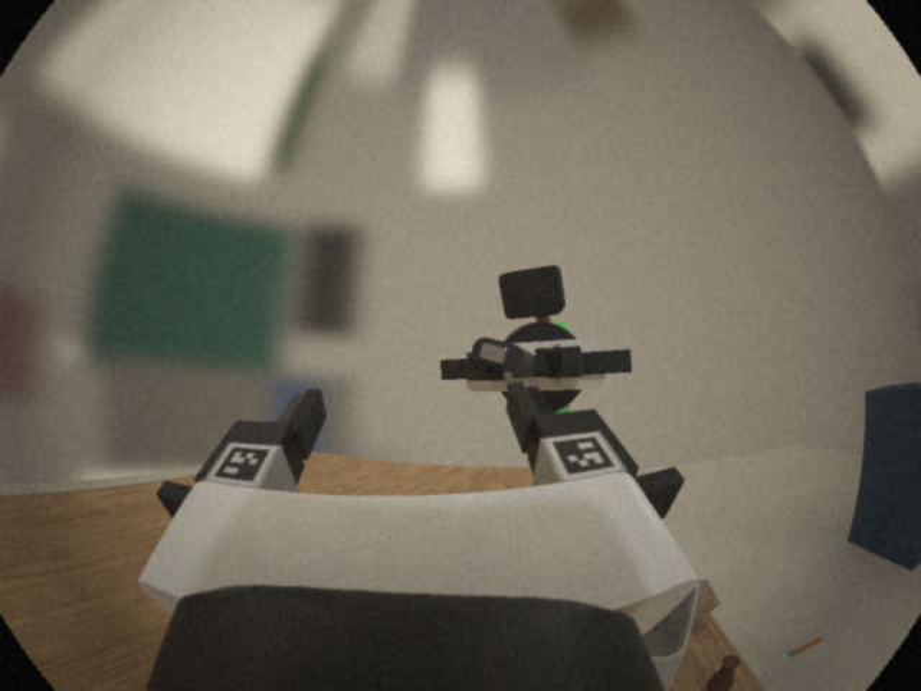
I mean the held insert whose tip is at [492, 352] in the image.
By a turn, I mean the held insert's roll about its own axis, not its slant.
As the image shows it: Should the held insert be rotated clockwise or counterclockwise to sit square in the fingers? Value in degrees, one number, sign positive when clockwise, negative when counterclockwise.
-17.4
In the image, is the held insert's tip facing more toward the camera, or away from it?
Toward
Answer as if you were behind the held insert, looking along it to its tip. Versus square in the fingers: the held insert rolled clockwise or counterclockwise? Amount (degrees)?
17.4° counterclockwise
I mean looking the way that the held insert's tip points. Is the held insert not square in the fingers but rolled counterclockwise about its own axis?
Yes
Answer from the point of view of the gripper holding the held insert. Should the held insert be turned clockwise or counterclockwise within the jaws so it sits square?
Clockwise
